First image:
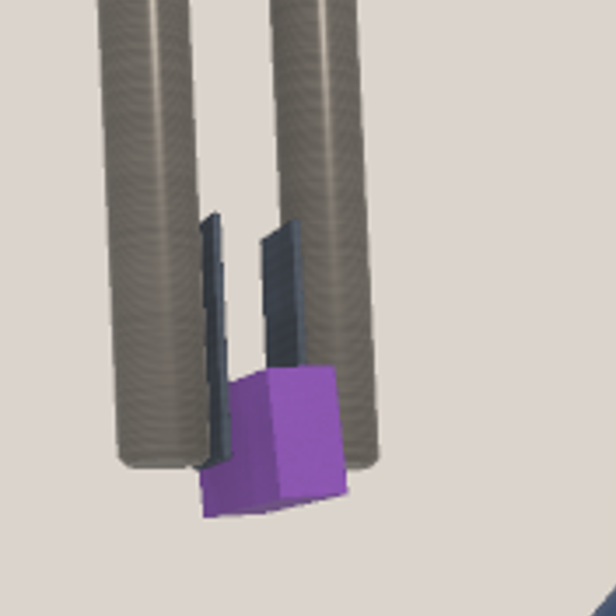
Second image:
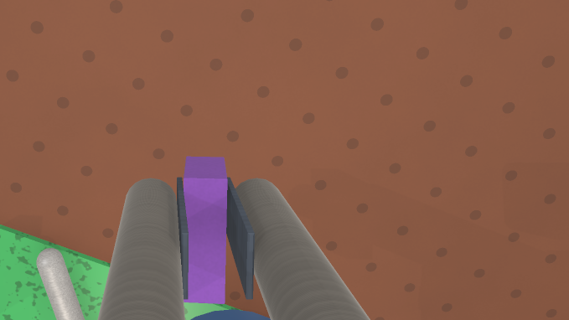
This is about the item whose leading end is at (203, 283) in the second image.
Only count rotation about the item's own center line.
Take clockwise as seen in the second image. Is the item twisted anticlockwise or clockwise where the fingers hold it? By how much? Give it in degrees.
4.3° clockwise
